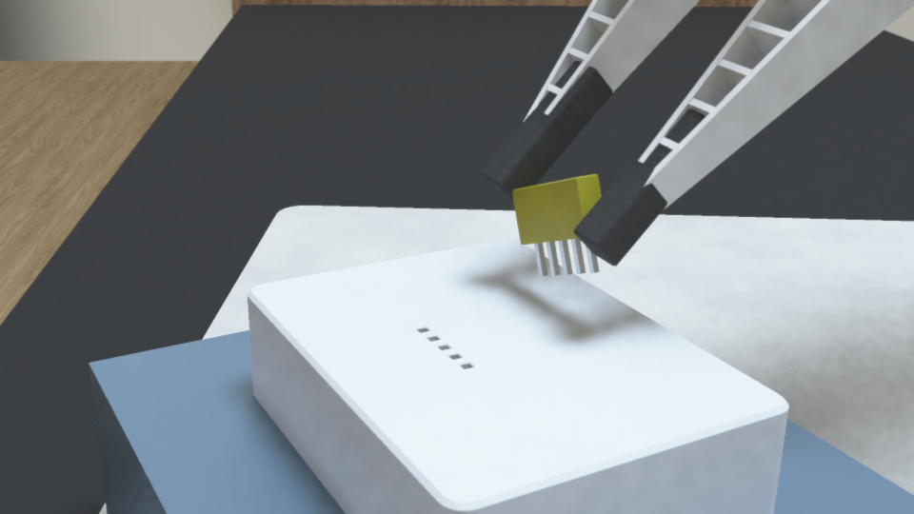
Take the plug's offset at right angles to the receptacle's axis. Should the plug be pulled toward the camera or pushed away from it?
pulled
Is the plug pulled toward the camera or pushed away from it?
pushed
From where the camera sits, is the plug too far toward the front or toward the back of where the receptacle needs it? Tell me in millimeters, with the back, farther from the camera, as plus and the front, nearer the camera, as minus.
+18.6 mm
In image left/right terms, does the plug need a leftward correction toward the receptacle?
Yes
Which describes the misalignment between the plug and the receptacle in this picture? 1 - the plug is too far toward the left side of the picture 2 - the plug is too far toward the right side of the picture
2
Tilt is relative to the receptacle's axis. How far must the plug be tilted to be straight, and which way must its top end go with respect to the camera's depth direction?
19 degrees, top end toward the camera
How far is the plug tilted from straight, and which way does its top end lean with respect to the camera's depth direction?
19 degrees, top end away from the camera
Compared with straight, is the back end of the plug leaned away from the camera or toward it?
Away from the camera
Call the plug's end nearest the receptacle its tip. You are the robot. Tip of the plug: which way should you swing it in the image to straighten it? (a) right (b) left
b
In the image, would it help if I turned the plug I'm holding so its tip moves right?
No
